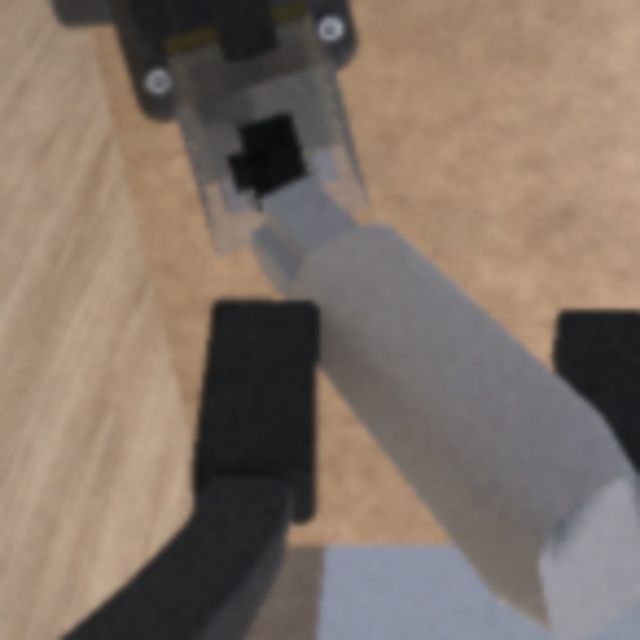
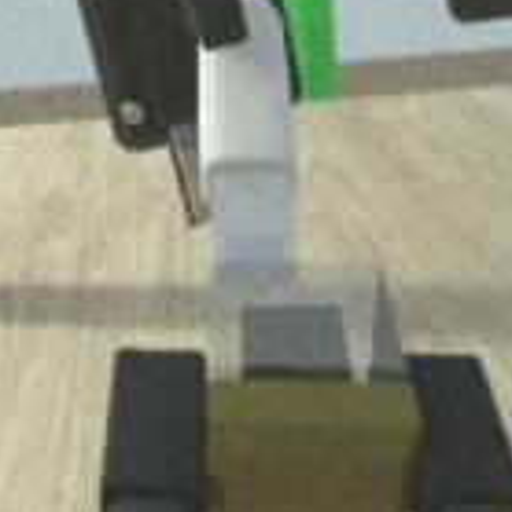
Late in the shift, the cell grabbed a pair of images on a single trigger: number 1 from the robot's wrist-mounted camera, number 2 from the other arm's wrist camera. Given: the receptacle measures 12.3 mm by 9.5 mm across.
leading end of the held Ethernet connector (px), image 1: (294, 228)
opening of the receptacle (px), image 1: (275, 161)
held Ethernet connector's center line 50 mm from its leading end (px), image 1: (563, 521)
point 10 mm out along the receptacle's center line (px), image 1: (287, 202)
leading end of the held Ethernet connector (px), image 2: (254, 274)
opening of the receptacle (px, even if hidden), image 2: (289, 327)
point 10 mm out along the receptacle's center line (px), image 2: (282, 272)
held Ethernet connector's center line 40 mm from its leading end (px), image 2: (242, 67)
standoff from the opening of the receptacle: 9.5 mm
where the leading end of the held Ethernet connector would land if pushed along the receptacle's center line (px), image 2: (258, 327)
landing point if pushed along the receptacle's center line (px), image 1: (282, 188)
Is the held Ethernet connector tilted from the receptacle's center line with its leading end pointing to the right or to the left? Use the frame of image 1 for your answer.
left
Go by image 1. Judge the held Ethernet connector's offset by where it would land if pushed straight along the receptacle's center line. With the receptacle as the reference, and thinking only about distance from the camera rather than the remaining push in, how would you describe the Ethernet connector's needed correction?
Closer to the camera
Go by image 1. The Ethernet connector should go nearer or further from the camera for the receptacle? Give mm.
Nearer, 4.0 mm.
